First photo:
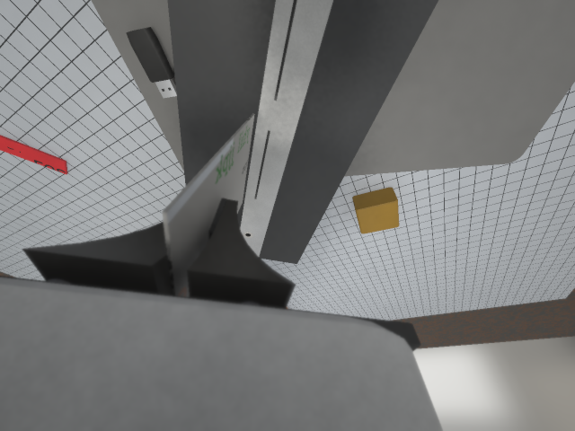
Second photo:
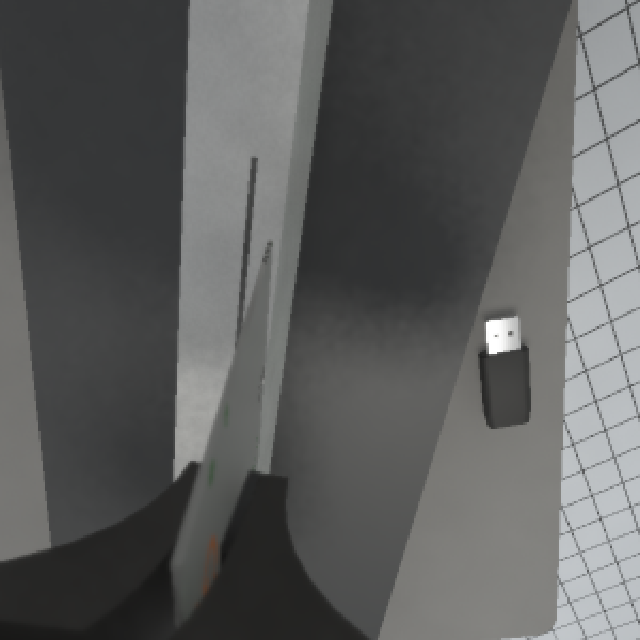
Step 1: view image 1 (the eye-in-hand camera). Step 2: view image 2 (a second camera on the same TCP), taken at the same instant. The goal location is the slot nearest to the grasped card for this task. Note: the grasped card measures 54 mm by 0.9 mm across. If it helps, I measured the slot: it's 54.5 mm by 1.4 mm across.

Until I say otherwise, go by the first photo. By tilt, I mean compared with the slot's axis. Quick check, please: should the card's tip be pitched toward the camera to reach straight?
Yes
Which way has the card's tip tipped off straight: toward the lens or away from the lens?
Away from the lens, by 10°.
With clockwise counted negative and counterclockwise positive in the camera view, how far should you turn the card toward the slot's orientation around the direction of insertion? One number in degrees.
-2°
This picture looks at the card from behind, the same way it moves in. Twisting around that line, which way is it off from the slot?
Counterclockwise.
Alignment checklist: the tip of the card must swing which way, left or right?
left
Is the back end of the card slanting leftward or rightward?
It slants leftward.
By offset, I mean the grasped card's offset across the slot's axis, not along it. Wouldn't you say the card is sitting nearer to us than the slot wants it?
Yes
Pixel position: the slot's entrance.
(261, 169)
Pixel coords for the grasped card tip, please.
(247, 163)
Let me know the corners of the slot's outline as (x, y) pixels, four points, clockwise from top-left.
(267, 131), (270, 132), (256, 198), (254, 197)
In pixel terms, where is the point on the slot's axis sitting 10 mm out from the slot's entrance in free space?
(259, 178)
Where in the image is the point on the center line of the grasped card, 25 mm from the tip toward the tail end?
(235, 184)
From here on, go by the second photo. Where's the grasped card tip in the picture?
(263, 362)
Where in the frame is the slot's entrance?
(242, 289)
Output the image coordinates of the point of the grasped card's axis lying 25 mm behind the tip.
(250, 423)
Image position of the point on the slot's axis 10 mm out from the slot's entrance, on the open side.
(232, 297)
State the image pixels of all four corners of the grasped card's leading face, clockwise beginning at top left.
(268, 246), (272, 247), (259, 451), (255, 450)
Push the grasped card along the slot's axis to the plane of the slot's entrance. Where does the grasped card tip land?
(273, 346)
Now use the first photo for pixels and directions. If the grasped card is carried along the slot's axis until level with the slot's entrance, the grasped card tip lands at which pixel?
(250, 150)
